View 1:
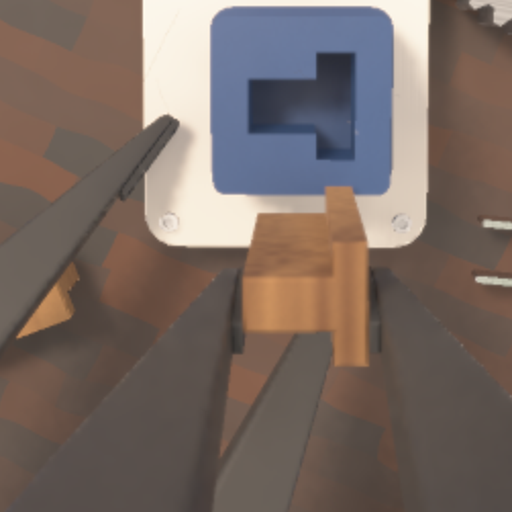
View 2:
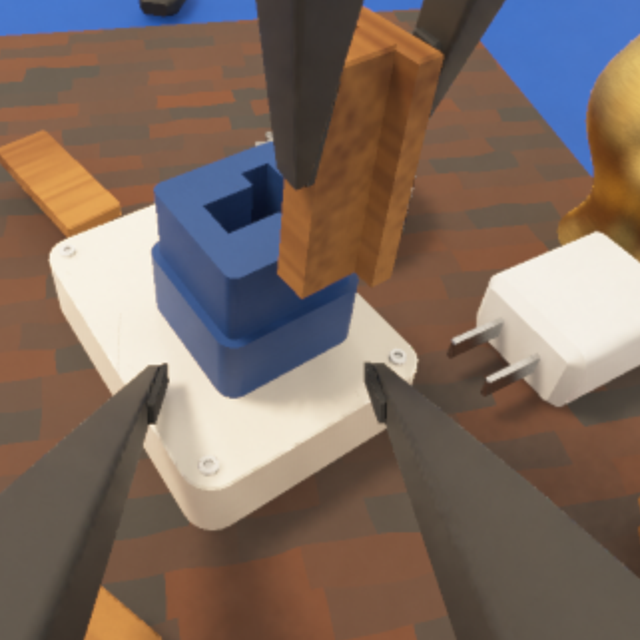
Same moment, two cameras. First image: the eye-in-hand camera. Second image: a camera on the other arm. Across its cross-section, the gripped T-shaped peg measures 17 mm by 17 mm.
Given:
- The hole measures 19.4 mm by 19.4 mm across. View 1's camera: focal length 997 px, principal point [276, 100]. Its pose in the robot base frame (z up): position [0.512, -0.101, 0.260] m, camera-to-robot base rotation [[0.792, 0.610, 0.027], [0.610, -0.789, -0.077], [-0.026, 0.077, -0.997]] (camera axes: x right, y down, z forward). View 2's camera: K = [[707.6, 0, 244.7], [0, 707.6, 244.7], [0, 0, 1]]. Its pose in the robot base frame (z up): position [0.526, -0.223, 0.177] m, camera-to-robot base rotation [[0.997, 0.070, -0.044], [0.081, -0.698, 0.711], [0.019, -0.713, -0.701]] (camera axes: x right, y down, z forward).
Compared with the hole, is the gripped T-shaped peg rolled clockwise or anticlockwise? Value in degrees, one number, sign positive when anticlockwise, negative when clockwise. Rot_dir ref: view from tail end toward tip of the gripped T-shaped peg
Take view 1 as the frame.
1
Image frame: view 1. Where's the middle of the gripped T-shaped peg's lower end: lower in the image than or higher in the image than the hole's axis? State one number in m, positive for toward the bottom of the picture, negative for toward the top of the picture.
0.0230
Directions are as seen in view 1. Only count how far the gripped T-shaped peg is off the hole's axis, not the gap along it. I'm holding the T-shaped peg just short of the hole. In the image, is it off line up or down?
down
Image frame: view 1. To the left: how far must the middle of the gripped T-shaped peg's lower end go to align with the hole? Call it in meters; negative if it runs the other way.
0.0006
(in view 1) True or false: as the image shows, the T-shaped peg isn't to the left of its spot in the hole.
True
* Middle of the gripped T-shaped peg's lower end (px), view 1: [304, 233]
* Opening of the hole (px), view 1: [301, 106]
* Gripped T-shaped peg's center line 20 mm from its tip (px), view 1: [305, 259]
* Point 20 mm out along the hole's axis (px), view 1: [301, 116]
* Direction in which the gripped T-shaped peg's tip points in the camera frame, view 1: [0.03, -0.08, 1.00]
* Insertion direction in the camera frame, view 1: [0.03, -0.08, 1.00]
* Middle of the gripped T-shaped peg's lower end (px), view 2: [325, 269]
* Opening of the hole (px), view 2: [255, 202]
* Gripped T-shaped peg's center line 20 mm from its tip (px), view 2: [337, 187]
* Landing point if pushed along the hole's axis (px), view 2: [325, 270]
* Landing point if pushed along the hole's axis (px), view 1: [304, 232]
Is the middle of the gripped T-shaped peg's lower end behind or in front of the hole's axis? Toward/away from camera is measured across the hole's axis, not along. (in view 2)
In front
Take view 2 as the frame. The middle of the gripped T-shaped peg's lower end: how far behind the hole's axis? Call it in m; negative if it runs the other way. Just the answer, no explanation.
-0.0175
